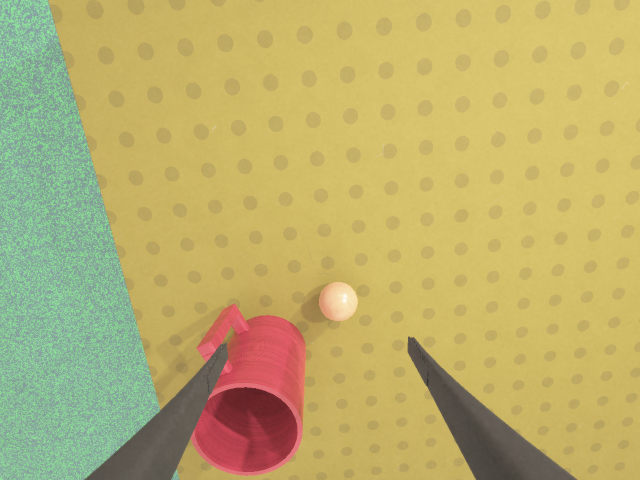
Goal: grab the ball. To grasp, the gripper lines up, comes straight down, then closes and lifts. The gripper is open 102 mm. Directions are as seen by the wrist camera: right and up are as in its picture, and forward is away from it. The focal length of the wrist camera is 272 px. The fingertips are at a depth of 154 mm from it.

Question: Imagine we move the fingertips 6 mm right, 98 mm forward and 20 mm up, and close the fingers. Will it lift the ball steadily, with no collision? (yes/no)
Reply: no

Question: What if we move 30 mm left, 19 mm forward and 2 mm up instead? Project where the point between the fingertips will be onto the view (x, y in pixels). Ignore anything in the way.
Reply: [271, 332]

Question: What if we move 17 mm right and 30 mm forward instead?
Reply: [343, 329]
